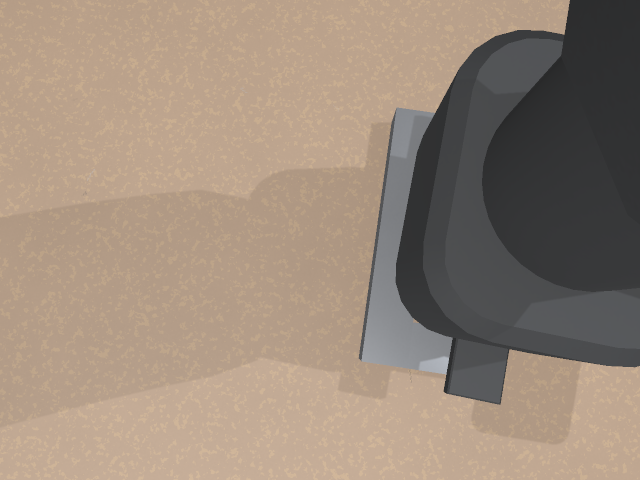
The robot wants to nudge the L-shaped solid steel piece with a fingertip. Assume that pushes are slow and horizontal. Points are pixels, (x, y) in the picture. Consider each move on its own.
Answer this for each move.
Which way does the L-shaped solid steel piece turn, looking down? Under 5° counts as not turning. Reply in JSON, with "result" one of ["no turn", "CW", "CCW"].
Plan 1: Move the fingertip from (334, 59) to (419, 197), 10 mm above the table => {"result": "CW"}
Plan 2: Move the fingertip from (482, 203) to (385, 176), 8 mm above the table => {"result": "CCW"}
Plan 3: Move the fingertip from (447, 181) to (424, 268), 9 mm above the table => {"result": "no turn"}
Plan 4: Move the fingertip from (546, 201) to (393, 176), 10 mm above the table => {"result": "CCW"}
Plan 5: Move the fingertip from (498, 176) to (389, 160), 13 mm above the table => {"result": "CCW"}
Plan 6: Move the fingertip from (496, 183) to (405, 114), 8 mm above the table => {"result": "CCW"}
